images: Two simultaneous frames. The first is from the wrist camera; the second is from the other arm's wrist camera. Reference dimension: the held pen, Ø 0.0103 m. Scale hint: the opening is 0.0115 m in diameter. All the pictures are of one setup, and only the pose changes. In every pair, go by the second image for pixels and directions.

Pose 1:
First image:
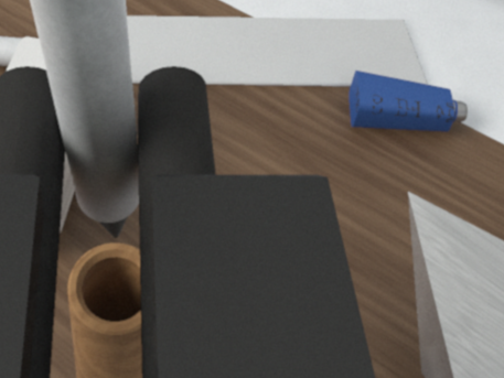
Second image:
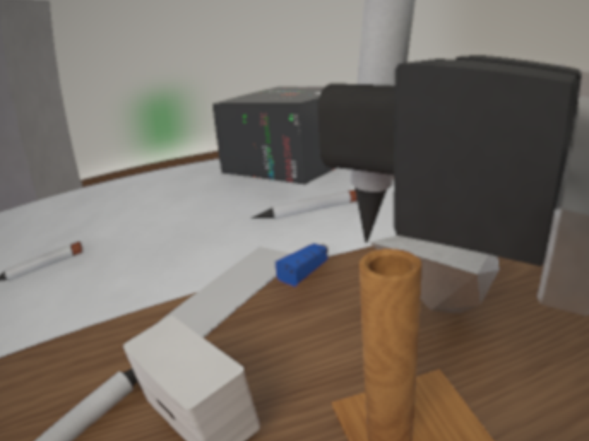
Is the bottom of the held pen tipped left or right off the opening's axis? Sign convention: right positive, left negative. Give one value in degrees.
-5

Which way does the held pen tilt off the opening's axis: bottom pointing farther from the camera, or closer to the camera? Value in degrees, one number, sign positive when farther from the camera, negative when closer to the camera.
6

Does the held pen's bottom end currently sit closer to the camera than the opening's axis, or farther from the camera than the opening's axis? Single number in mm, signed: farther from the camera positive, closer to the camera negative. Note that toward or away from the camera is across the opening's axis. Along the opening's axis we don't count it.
3

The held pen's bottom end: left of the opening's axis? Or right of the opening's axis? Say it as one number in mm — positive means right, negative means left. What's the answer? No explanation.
-6
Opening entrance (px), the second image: (390, 262)

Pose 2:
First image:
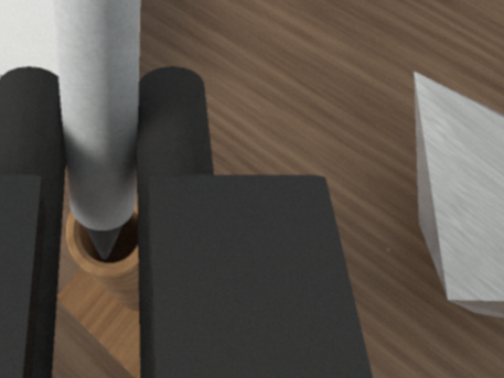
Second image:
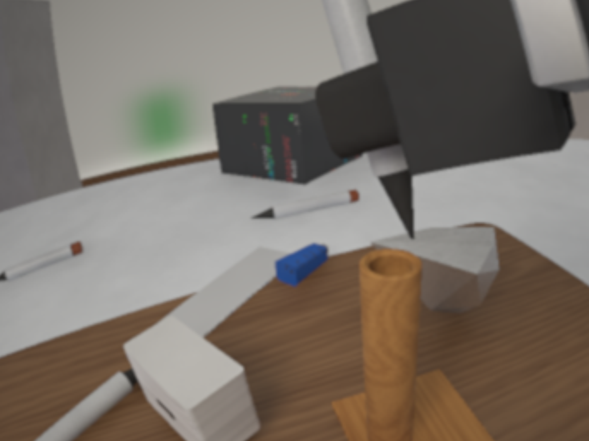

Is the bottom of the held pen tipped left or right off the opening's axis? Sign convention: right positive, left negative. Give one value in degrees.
16

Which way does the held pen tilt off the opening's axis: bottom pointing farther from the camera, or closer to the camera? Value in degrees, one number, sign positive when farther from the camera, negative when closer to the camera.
-13

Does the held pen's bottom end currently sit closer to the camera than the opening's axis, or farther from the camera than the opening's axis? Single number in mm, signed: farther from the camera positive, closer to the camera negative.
-2

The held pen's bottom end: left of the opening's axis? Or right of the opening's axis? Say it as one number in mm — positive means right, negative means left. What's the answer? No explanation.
5
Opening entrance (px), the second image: (390, 262)

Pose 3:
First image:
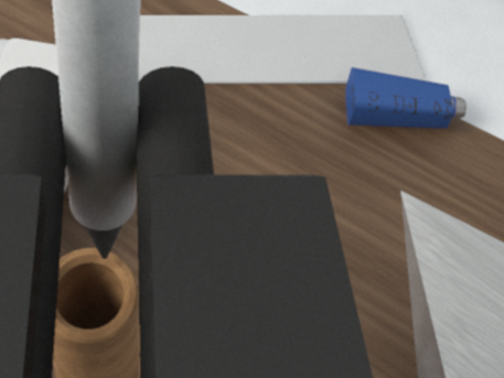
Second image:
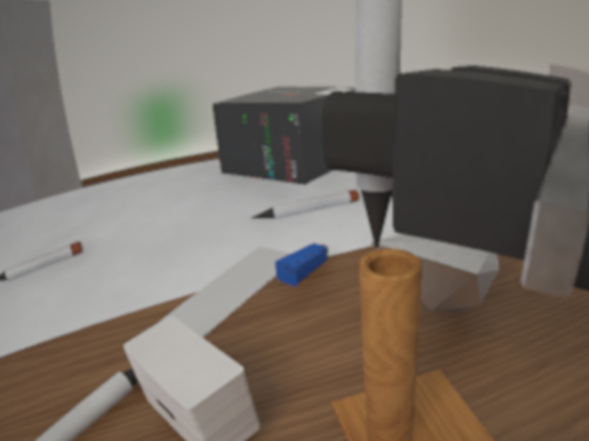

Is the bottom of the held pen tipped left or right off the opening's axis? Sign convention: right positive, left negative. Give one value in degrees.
-1

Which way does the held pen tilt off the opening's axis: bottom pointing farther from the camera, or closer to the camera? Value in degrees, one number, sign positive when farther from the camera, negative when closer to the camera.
-1

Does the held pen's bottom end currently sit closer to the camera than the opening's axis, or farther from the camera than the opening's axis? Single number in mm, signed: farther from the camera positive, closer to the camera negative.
4

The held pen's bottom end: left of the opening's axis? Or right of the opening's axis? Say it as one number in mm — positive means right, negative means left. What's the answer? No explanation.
-4
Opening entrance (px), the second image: (390, 262)

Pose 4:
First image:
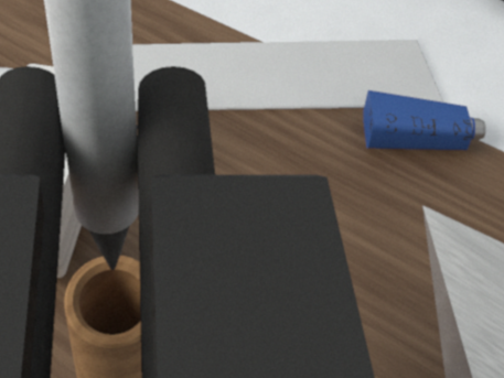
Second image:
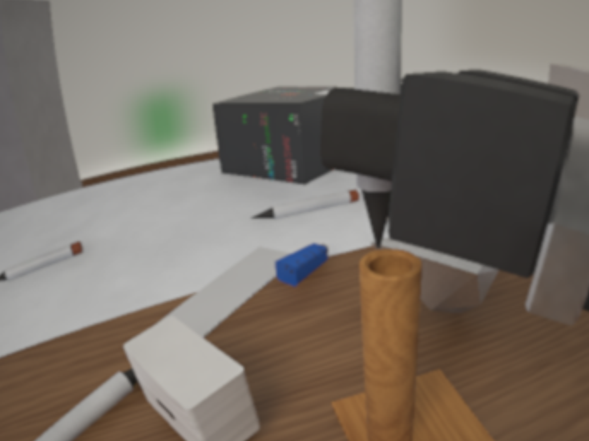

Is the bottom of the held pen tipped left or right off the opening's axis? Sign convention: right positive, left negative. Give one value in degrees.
0

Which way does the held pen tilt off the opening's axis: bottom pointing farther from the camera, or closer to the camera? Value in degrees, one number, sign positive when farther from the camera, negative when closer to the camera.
0

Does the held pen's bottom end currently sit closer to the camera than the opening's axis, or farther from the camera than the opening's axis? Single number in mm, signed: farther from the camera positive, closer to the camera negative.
2

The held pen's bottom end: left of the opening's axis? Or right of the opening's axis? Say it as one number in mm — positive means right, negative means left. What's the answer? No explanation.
-3
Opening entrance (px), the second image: (390, 262)

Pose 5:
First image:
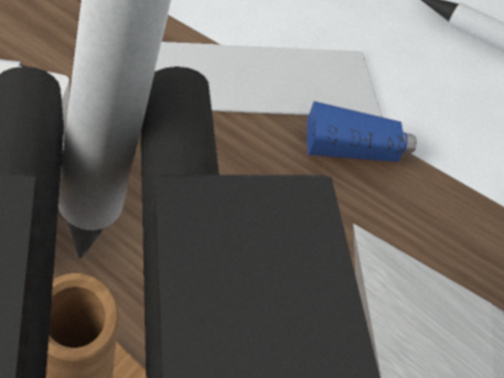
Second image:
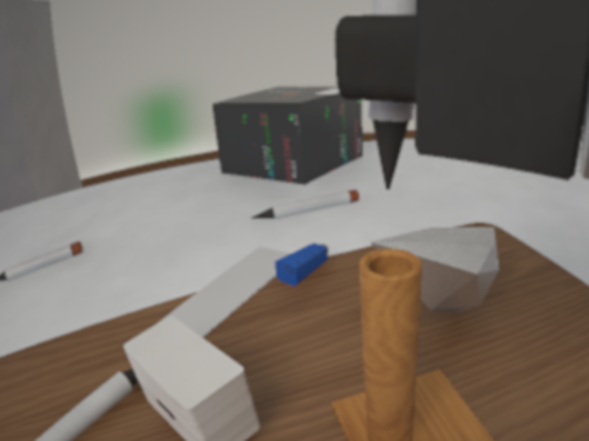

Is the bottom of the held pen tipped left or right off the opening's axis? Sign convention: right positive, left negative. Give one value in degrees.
-2

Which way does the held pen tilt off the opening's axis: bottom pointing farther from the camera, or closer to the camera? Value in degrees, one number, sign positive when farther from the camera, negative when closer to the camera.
-4

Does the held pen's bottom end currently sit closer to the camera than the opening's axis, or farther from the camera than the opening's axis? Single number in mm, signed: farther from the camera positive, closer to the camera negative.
1

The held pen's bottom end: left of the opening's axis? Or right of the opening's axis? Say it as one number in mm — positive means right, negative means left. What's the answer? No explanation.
-1
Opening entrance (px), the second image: (390, 262)
